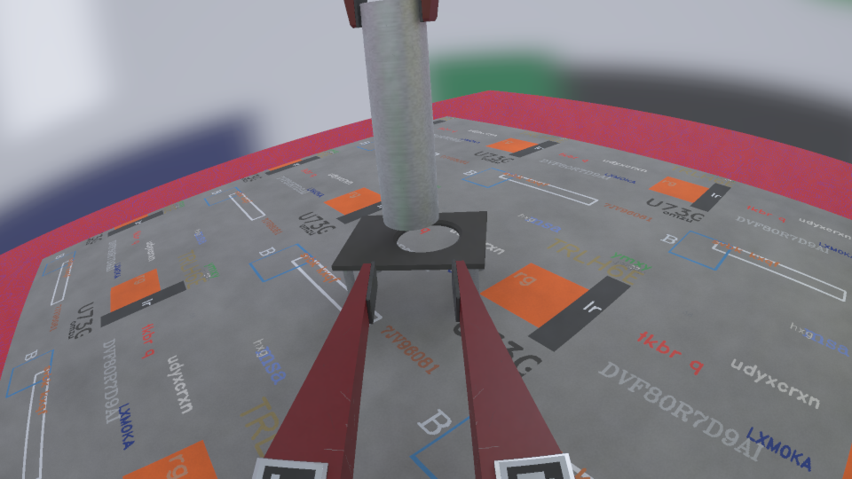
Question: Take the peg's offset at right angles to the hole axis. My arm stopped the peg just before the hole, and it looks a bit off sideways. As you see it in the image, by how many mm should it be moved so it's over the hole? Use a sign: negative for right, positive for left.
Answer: -7 mm
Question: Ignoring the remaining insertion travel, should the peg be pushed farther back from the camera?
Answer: No.
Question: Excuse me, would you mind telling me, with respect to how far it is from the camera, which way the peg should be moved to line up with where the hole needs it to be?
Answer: Nearer the camera
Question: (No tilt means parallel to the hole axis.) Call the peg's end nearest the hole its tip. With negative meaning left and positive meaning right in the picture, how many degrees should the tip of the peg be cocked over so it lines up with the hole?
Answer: 2°
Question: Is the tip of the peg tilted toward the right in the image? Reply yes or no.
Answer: no
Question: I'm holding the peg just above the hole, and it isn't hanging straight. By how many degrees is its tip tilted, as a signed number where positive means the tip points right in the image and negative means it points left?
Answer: -2°
